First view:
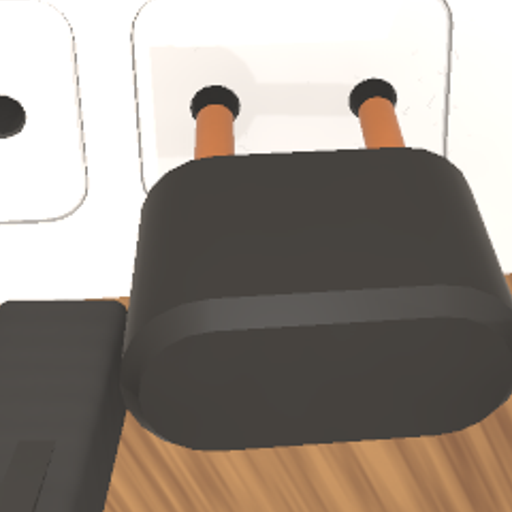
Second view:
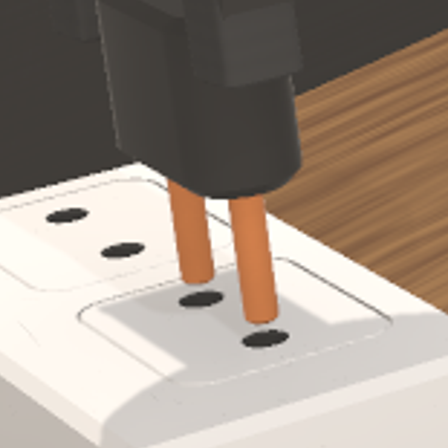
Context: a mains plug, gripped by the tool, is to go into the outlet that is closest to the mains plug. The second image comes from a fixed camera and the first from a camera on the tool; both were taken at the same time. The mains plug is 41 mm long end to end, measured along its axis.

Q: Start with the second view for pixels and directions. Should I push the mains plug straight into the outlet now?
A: Yes. It's lined up and straight, so push it straight in.
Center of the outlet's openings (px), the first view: [294, 103]
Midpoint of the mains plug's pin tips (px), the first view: [296, 114]
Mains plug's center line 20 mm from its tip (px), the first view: [308, 219]
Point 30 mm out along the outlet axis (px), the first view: [314, 268]
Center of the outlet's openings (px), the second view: [232, 318]
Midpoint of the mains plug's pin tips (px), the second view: [230, 299]
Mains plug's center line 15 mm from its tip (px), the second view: [214, 189]
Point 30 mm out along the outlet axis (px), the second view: [201, 96]
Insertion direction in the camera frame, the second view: [0.07, 0.94, 0.33]
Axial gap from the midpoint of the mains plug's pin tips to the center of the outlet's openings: 2.6 mm
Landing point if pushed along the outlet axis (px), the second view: [232, 318]
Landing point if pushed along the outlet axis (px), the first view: [294, 103]
